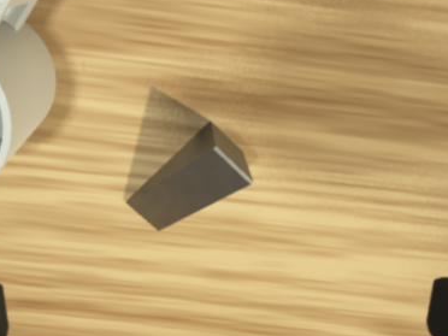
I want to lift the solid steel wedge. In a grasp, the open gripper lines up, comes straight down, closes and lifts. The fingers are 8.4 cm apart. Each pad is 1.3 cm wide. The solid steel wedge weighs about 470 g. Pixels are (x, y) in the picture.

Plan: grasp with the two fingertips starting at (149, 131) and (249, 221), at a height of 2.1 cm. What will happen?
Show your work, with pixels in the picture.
Way in: clear.
The fingers overlap it by 1.7 cm from their tips.
Width at the pads: 2.9 cm
Once gripped, the pads press on it head-on.
Weight: about 470 g
Center of mass: (197, 175), 0.2 cm horizontally from the middle of where it's gripped
The pads can hold that.
Answer: It's held firmly, and lifts cleanly.
